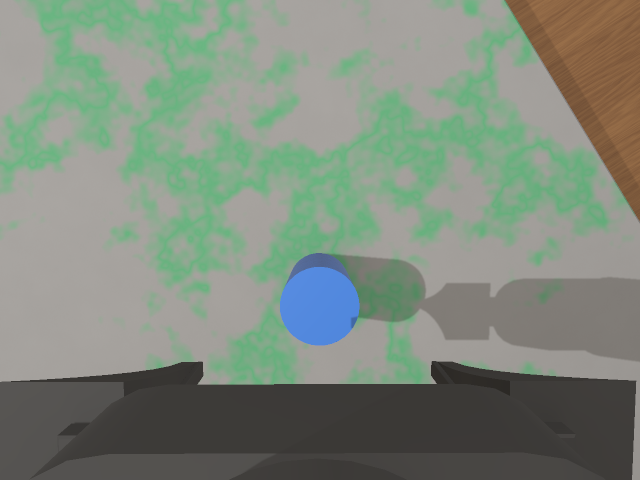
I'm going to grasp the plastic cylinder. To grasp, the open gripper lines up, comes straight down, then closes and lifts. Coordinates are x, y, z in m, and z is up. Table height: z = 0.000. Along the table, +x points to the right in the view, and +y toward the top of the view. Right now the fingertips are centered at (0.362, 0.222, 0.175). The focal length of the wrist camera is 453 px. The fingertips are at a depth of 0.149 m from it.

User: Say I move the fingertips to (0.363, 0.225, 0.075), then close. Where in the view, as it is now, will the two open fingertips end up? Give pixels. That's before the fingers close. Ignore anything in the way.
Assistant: (251, 299) and (387, 299)

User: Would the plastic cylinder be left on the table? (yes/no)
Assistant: no

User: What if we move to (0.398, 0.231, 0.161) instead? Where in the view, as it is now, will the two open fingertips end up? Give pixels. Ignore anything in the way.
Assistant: (312, 331) and (520, 330)

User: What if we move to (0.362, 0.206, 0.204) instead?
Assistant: (177, 464) and (456, 463)
